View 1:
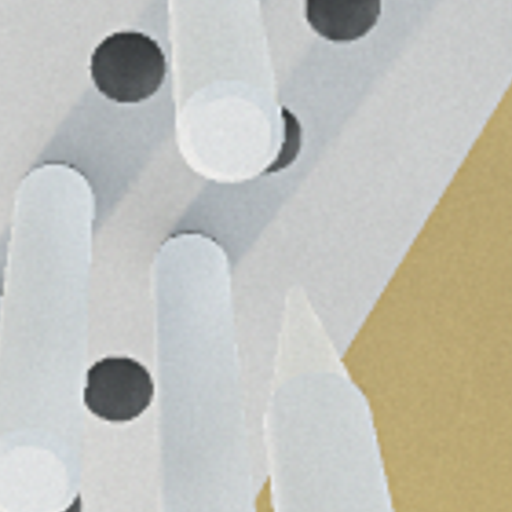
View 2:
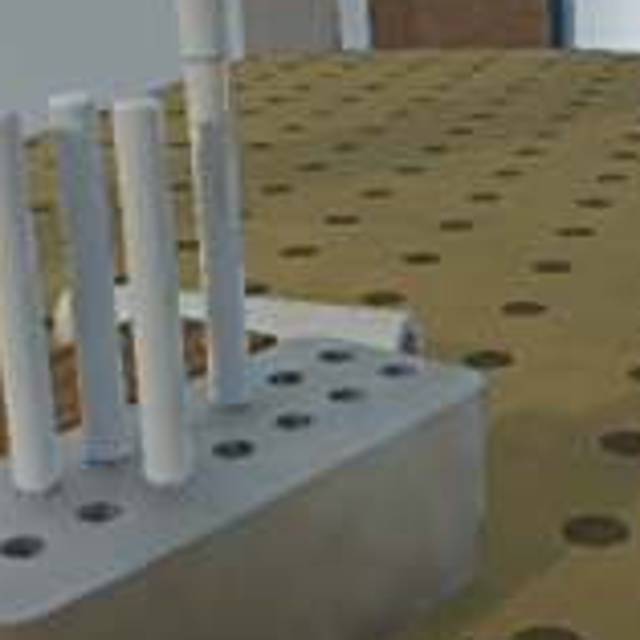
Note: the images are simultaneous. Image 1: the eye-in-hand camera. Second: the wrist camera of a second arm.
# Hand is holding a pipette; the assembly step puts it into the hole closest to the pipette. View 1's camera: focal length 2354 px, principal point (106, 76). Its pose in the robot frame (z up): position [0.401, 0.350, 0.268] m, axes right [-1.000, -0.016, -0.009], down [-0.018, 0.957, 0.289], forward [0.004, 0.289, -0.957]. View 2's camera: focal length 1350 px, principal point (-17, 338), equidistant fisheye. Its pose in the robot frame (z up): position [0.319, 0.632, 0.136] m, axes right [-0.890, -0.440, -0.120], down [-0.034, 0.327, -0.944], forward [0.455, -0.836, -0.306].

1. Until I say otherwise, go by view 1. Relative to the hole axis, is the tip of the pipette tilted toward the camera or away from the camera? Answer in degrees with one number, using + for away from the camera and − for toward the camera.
2
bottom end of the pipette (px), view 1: (295, 293)
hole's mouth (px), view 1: (265, 137)
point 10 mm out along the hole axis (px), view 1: (270, 170)
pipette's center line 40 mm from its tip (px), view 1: (330, 498)
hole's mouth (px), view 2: (234, 449)
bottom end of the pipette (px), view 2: (219, 216)
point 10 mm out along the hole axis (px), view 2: (230, 396)
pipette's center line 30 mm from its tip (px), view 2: (204, 35)
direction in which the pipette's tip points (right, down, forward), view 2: [0.11, 0.95, 0.28]
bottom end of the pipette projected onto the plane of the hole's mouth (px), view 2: (235, 449)
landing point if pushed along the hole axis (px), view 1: (267, 138)

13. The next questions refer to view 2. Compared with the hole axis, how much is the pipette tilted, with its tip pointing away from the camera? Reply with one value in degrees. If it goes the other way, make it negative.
-2

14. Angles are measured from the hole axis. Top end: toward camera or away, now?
away
